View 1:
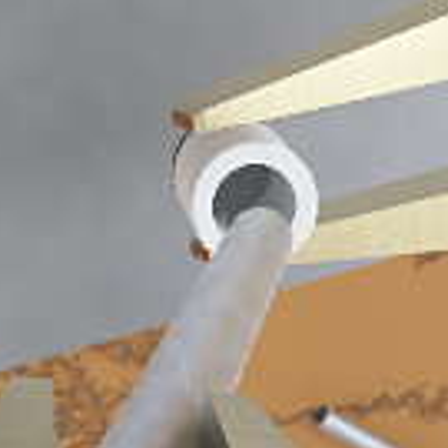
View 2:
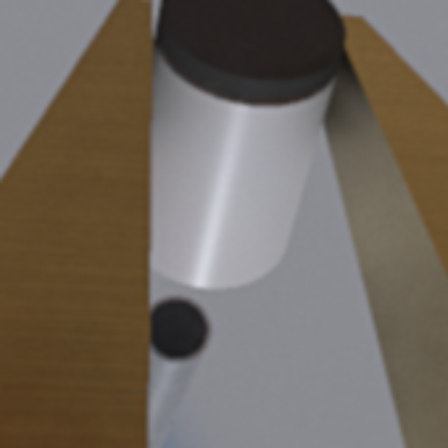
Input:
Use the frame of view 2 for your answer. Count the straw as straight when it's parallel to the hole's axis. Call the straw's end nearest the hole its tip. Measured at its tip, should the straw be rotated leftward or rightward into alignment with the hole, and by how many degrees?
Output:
Leftward, 4°
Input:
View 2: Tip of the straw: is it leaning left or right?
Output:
Right.
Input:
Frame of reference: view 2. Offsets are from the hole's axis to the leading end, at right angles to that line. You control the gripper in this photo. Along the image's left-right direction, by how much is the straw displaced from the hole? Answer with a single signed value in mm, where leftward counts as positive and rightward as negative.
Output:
+0.7 mm
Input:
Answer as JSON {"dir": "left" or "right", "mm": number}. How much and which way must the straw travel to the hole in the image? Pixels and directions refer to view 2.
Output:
{"dir": "right", "mm": 0.7}
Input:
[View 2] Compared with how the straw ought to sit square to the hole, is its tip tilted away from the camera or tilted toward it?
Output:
Toward it
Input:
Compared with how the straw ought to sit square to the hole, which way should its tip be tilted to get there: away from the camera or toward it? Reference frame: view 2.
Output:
Away from the camera
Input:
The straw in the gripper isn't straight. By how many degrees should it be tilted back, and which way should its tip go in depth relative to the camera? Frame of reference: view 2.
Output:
14°, tip away from the camera
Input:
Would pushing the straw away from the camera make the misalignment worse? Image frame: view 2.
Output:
Yes
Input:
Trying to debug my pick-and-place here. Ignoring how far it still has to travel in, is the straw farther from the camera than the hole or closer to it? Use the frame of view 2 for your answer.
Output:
Farther
